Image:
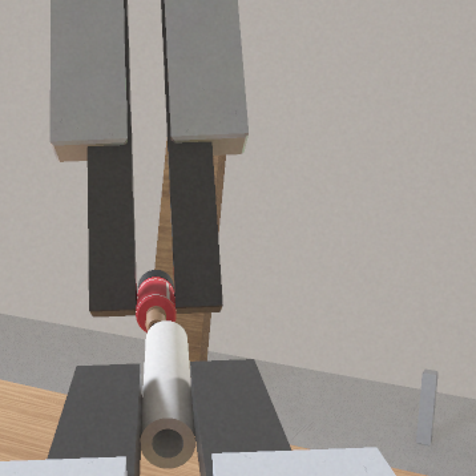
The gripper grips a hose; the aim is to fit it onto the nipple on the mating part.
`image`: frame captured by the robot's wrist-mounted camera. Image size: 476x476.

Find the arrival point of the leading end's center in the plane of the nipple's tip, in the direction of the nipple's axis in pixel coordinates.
(166, 328)
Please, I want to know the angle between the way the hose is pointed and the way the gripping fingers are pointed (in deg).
6°
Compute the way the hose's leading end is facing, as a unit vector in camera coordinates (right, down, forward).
[0.02, -0.20, 0.98]
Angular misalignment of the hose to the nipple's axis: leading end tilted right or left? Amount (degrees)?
right, 1°
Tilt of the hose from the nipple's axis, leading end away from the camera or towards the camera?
towards
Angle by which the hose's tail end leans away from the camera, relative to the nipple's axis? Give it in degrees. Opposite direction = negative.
6
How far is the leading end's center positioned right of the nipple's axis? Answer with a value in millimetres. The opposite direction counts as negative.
2.6
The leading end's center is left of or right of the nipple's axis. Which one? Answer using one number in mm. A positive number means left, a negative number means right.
-2.6
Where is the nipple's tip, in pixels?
(156, 327)
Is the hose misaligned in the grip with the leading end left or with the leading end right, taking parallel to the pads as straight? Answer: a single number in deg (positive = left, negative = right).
-1
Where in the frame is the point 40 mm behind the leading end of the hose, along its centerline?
(167, 419)
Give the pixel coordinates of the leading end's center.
(166, 340)
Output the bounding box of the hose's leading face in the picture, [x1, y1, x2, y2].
[145, 320, 187, 359]
